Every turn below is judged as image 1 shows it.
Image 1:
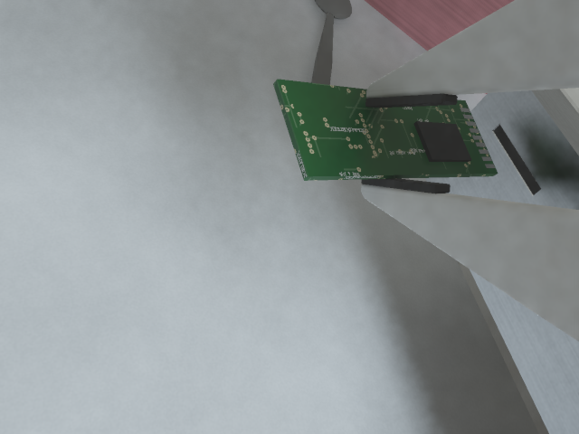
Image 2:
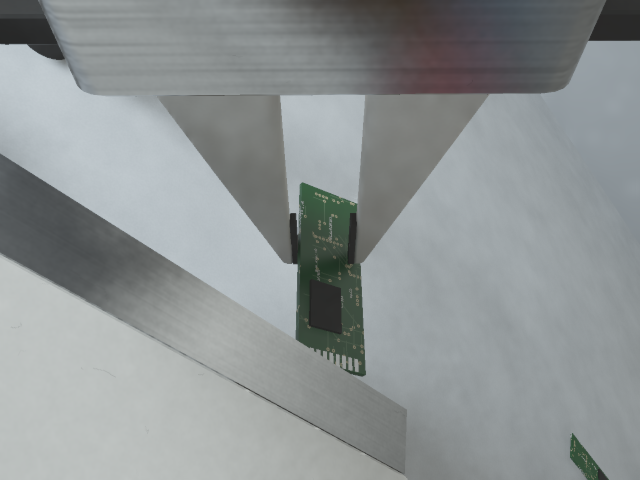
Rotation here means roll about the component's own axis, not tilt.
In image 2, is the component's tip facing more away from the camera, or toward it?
toward

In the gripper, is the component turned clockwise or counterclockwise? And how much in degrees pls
counterclockwise, 32°
